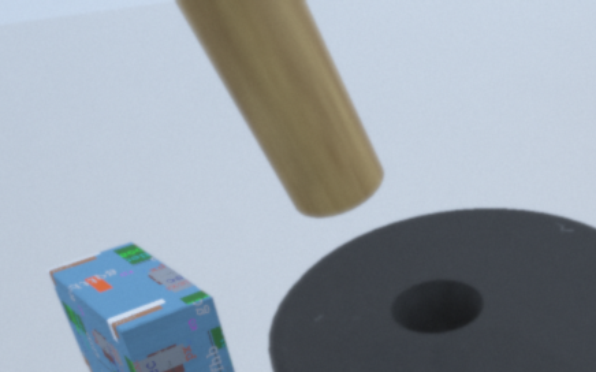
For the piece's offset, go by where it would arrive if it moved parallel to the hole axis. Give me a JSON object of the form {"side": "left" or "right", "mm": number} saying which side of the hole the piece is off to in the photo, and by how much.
{"side": "left", "mm": 7}
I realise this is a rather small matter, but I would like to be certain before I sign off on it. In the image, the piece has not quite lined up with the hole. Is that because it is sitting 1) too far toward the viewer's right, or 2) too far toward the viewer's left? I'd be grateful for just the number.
2
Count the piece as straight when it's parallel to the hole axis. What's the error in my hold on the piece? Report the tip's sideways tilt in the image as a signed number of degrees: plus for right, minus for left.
13.4°
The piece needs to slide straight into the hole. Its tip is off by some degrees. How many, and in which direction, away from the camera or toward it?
6.6 degrees, away from the camera.
